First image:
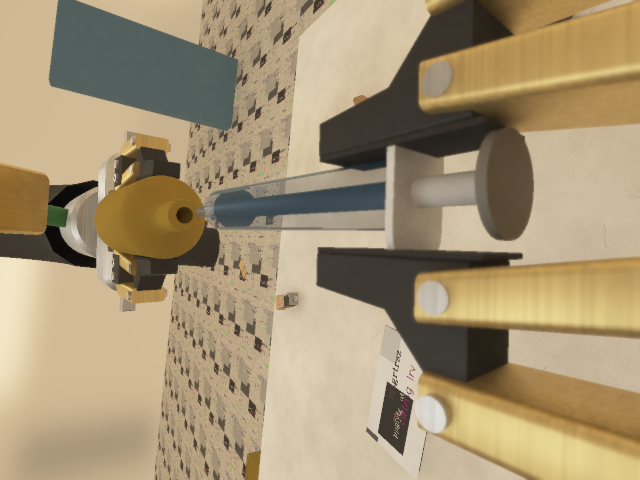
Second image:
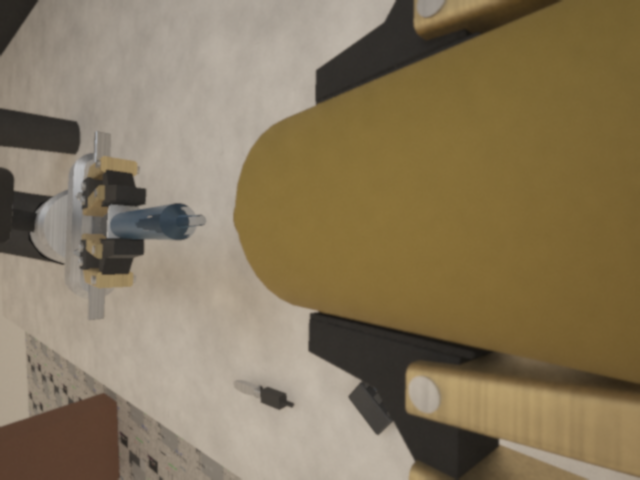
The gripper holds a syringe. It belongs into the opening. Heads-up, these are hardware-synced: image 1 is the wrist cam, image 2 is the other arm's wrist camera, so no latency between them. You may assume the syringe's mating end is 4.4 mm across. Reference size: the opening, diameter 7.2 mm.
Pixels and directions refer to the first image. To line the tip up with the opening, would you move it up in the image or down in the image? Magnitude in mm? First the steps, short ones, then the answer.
Tip at (200, 212), opening at (184, 215)
Gap along the axis ≈ 26.2 mm
Pushed straight in, it lands at (175, 214)
Its miss has a component of 1.2 px up in the image
Scale that way ≈ 2.38 px/mm
Offset = 1.2 / 2.38 = 0.5 mm
Answer: down, 0.5 mm
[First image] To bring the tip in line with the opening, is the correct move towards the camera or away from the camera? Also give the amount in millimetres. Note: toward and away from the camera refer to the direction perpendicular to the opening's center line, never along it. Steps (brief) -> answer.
The first image: tip at (200, 212), opening at (184, 215)
The second image: tip at (200, 220), opening at (256, 217)
Let g be the gap along the axis, d the offset away from the first image's camera, and s the offset downward in the first image
s ≈ -0.5 mm
In the first image it looks 5.6 mm out along the axis: 0.35 g + 0.94 d = 5.6
In the second image it looks 16.9 mm out along the axis: 0.52 g - 0.81 d - 0.27 s = 16.9
Solving: g = 26.3 mm, d = -3.8 mm
Answer: away, 3.8 mm
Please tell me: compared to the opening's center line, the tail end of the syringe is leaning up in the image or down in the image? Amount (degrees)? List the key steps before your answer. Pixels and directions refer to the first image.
Tip at (200, 212)
50 mm back along its center line: (277, 205)
If it were straight, that would be at (277, 203)
The difference has a component of 2.1 px down in the image
At about 3.85 px/mm, that's 2.1 / 3.85 = 0.5 mm
Its tail end leans asin(0.5 / 50) = 1° that way, so its tip points up in the image
Answer: down, 1°
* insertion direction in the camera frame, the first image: [-0.65, -0.01, 0.76]
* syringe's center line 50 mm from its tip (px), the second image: (150, 223)
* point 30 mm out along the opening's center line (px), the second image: (207, 221)
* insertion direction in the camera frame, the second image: [0.66, 0.00, -0.75]
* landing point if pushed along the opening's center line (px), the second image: (243, 216)
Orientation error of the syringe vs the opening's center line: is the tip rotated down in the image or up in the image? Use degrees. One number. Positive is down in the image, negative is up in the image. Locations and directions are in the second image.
+1
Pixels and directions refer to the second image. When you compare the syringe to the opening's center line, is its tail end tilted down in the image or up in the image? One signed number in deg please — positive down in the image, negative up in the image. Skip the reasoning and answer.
-1
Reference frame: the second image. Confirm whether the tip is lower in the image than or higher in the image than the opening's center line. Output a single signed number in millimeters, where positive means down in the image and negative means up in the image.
-0.7
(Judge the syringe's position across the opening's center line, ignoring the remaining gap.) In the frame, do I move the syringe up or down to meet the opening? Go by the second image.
down
